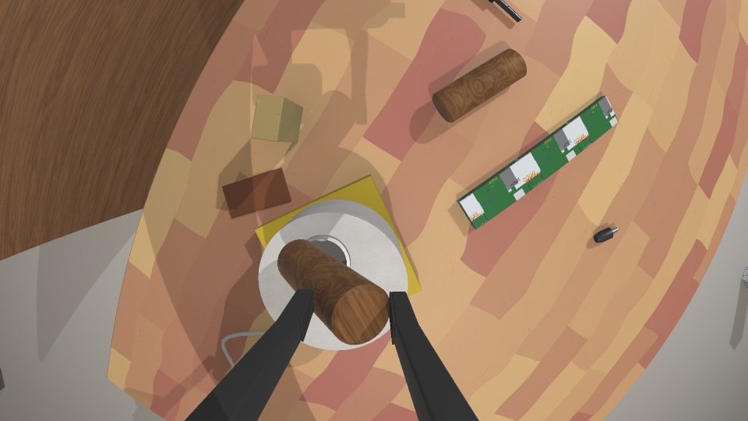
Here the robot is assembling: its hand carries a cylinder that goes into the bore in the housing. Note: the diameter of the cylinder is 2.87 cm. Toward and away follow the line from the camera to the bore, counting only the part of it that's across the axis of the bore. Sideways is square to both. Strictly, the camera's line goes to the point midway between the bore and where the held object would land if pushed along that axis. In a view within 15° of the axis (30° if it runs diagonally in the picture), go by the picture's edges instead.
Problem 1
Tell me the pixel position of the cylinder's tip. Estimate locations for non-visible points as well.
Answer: [298, 260]

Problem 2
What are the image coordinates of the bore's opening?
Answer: [322, 262]

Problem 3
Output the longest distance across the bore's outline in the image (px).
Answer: 48 px

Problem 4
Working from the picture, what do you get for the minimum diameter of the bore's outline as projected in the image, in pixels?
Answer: 44 px

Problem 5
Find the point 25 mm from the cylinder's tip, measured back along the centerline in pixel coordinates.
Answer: [312, 272]

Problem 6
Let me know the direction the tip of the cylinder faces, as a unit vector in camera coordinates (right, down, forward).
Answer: [-0.51, -0.15, 0.85]

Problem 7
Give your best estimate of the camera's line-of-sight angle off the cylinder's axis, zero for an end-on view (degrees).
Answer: 25°

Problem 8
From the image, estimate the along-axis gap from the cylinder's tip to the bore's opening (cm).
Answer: 1.7 cm

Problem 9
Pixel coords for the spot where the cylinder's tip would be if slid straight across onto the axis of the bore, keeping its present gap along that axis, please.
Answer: [319, 271]

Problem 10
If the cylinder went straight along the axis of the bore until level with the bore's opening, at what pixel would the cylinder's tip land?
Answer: [303, 252]

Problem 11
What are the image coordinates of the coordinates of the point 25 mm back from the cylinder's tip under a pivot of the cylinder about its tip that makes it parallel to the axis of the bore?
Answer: [289, 275]

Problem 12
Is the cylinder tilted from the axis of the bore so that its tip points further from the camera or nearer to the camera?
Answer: Further

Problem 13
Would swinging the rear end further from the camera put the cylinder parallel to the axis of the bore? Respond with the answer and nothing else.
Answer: Yes

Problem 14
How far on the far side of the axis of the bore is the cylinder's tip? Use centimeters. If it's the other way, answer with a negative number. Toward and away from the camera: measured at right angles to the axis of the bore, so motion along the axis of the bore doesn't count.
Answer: 0.0

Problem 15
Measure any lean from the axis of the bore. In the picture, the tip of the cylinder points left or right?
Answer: left

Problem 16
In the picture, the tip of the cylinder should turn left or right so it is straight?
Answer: right

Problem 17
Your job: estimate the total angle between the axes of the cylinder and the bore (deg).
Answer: 31°
